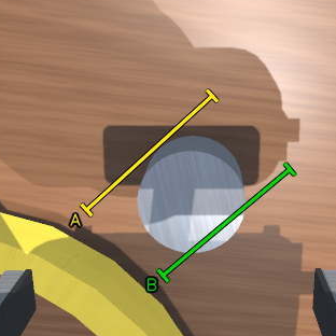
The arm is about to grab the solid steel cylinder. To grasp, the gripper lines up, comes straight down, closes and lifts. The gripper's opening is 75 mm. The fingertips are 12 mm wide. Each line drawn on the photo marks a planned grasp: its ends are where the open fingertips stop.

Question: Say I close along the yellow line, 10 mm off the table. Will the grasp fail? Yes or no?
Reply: Yes
